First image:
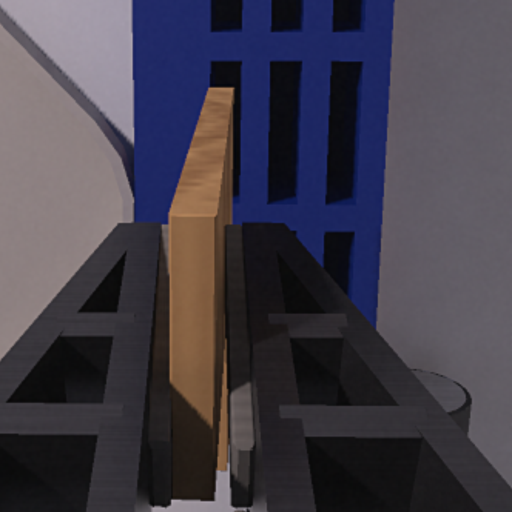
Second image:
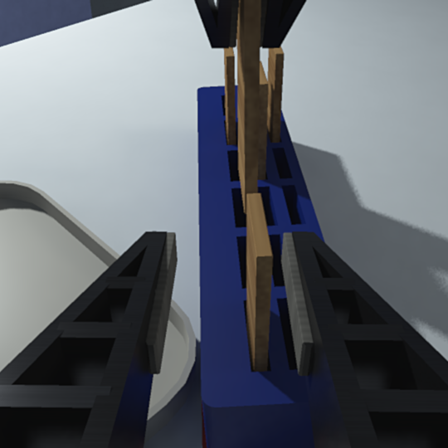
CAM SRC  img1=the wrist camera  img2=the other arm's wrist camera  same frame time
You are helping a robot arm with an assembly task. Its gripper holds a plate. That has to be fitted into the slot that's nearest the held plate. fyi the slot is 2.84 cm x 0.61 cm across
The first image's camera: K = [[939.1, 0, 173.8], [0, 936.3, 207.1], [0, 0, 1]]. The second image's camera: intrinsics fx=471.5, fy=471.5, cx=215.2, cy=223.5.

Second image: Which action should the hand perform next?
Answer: It's lined up and straight, so guide it straight in.
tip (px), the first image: [220, 167]
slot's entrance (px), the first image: [225, 133]
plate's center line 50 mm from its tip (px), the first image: [206, 265]
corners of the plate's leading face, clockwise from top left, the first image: [208, 87], [233, 87], [231, 245], [208, 244]
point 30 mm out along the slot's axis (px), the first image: [220, 167]
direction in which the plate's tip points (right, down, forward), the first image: [0.08, -0.26, 0.96]
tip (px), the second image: [247, 189]
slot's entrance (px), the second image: [247, 260]
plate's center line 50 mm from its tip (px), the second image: [247, 36]
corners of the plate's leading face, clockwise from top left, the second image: [238, 169], [249, 168], [257, 213], [244, 214]
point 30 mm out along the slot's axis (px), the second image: [247, 195]
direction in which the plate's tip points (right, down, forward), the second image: [0.04, 0.78, 0.63]
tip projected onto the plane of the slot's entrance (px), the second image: [247, 259]
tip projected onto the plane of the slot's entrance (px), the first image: [225, 131]
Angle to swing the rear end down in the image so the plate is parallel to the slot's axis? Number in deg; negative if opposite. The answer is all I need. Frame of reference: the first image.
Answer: 0
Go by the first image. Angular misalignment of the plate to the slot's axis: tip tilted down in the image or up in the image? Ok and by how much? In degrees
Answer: 0°
